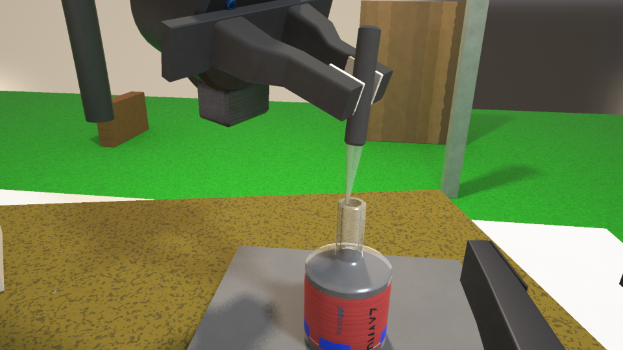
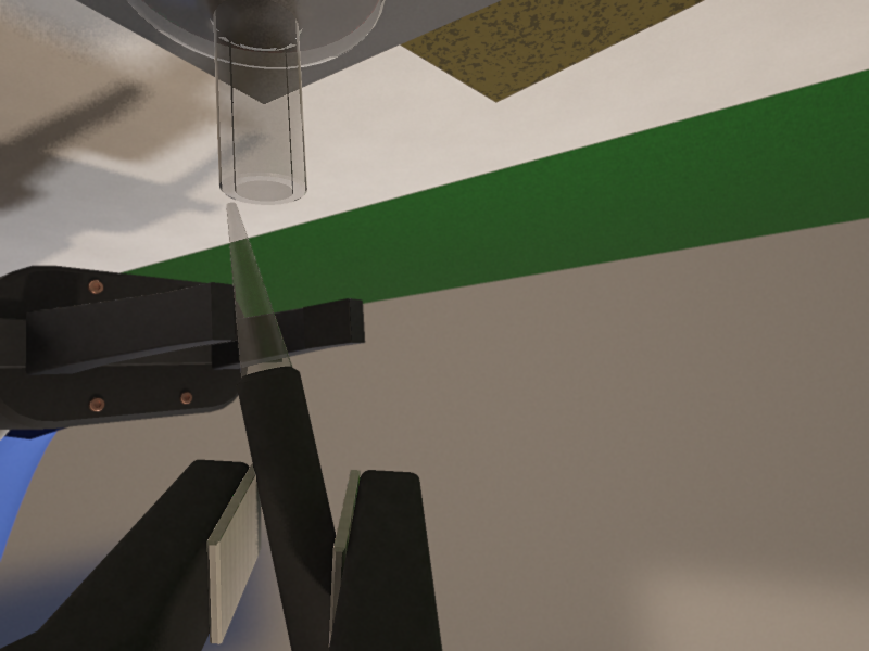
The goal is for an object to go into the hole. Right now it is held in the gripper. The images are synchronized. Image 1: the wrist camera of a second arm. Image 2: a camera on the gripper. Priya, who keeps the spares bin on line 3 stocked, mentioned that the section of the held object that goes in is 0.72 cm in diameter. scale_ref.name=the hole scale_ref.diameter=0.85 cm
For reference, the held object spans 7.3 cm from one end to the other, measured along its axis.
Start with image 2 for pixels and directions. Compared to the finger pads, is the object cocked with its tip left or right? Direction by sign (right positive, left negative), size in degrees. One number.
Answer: -18

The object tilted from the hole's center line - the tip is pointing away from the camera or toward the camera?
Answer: Away

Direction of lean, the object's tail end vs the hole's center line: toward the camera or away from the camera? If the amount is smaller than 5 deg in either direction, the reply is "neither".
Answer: neither

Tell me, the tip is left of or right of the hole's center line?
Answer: Left

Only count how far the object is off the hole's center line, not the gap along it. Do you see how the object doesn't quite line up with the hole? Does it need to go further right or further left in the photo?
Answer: It needs to go further right.

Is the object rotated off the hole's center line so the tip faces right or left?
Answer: Left

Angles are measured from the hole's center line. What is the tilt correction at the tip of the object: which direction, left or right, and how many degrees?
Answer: Right, 9°

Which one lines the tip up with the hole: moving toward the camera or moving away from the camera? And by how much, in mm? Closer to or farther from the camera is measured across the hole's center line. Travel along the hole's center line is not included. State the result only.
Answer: Toward, 1.7 mm

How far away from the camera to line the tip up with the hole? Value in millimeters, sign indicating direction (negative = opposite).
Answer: -1.7
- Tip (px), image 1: (346, 203)
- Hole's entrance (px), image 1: (352, 202)
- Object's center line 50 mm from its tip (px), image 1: (362, 85)
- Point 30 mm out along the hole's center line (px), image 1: (355, 137)
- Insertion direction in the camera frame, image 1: [-0.02, 0.93, 0.36]
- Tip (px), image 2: (231, 204)
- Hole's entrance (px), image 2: (264, 191)
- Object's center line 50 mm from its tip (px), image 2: (303, 538)
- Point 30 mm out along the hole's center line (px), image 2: (273, 391)
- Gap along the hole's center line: 1.6 mm
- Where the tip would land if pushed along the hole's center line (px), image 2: (230, 194)
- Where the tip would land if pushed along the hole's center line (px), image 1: (346, 206)
